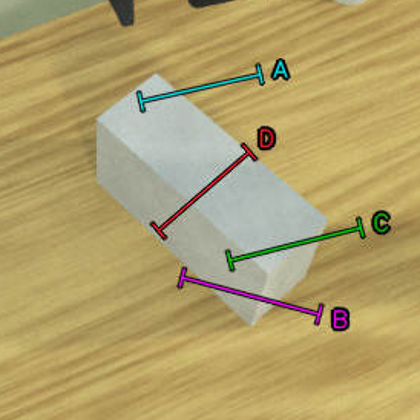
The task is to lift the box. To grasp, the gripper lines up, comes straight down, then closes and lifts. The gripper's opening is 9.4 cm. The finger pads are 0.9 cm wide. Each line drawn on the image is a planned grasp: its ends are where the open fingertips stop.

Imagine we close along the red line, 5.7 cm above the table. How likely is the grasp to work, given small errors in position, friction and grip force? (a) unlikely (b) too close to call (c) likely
c
